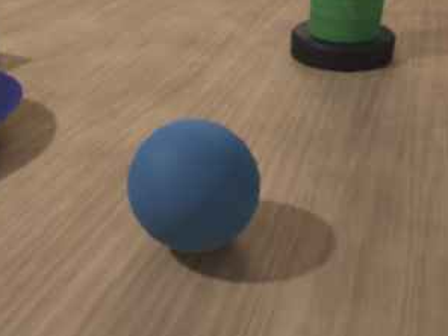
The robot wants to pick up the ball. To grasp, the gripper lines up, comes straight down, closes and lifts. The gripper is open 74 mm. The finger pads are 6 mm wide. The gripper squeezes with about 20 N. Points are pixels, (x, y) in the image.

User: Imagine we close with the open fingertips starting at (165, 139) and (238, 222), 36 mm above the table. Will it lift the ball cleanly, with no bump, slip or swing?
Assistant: Yes
